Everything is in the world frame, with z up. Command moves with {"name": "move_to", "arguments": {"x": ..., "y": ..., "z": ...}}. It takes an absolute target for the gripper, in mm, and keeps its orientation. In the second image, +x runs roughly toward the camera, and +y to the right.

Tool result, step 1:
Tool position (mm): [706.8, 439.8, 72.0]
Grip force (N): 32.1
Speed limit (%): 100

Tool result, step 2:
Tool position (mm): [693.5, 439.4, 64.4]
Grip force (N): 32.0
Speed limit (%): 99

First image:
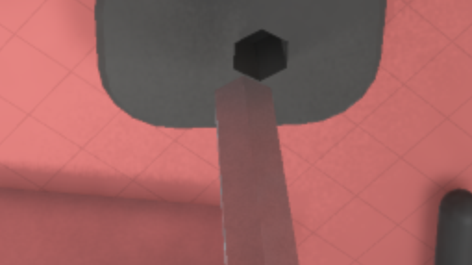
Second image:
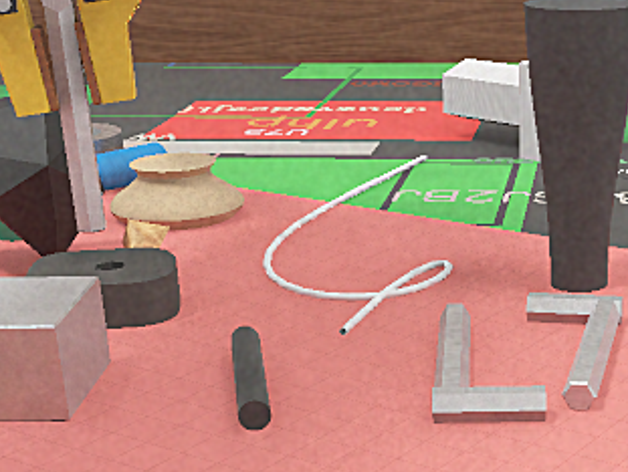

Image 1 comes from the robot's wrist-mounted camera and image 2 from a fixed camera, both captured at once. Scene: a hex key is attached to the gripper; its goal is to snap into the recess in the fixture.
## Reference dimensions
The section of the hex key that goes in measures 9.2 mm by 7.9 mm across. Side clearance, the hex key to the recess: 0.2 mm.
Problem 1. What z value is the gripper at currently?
64.4 mm
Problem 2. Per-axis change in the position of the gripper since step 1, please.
[-13.3, -0.4, -7.6]
